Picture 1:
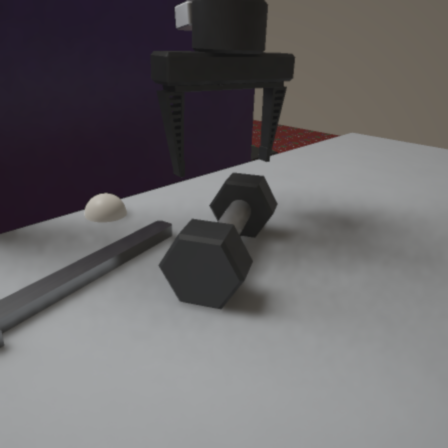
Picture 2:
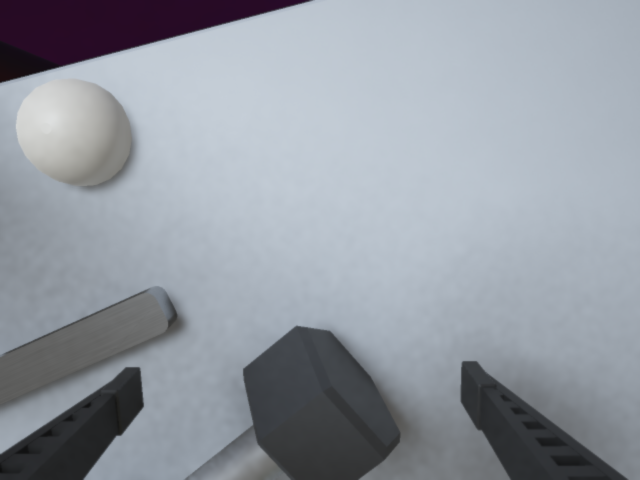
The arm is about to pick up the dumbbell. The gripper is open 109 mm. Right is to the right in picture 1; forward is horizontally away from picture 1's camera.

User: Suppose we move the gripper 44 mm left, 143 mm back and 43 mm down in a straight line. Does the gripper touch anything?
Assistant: Yes
